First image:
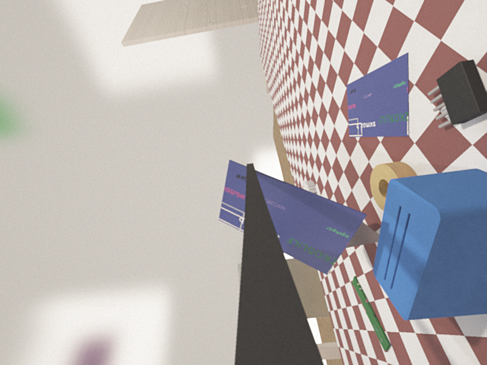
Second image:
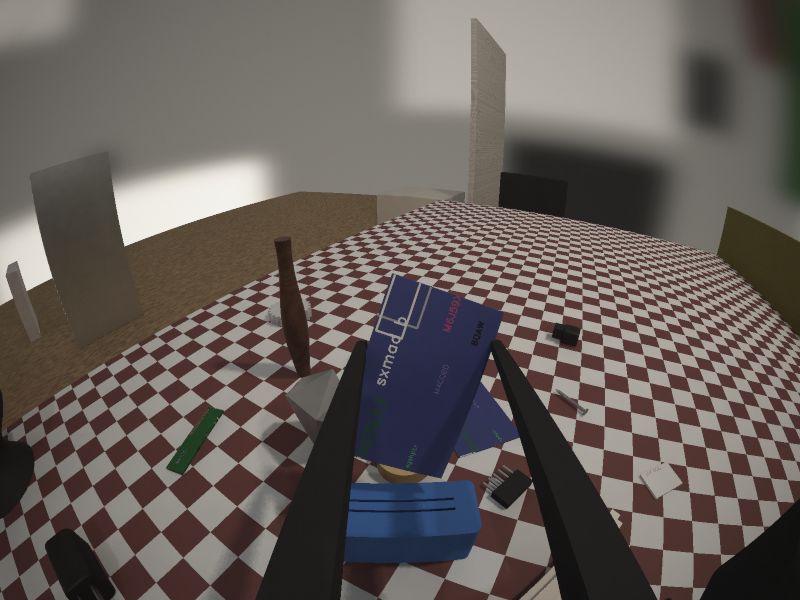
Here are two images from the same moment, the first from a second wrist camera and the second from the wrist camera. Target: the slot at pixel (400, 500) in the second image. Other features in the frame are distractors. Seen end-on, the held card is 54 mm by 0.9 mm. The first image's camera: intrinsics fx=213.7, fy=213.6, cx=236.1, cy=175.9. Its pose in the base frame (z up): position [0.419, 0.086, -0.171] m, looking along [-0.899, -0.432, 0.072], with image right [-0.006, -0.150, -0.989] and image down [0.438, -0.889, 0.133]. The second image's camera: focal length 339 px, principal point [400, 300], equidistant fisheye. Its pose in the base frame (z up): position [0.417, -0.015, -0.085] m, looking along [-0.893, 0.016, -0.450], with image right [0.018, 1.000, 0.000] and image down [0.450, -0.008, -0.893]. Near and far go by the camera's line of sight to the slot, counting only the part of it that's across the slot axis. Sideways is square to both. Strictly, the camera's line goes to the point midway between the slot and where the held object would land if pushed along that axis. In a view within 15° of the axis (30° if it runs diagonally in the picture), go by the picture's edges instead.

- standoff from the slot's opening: 21.3 mm
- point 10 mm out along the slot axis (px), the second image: [400, 491]
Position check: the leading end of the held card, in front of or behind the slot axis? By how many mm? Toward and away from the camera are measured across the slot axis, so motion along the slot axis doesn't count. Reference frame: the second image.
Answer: behind, 7.8 mm
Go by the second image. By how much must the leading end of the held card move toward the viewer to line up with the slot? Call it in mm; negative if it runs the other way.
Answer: 7.8
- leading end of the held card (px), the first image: [345, 247]
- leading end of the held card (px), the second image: [388, 465]
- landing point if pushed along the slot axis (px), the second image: [389, 488]
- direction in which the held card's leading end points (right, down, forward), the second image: [-0.32, 0.95, -0.01]
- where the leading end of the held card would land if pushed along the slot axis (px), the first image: [381, 244]
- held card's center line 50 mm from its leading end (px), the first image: [269, 213]
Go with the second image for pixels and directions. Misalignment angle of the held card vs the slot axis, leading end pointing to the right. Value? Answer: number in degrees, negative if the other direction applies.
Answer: -19
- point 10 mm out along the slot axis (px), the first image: [372, 248]
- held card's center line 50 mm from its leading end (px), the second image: [423, 370]
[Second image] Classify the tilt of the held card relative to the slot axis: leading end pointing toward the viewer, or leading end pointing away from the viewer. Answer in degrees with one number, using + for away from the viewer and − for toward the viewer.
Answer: -27
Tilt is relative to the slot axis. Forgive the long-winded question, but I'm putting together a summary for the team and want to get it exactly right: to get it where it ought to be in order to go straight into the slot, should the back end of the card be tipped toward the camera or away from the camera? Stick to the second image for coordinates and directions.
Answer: Toward
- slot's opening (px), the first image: [391, 246]
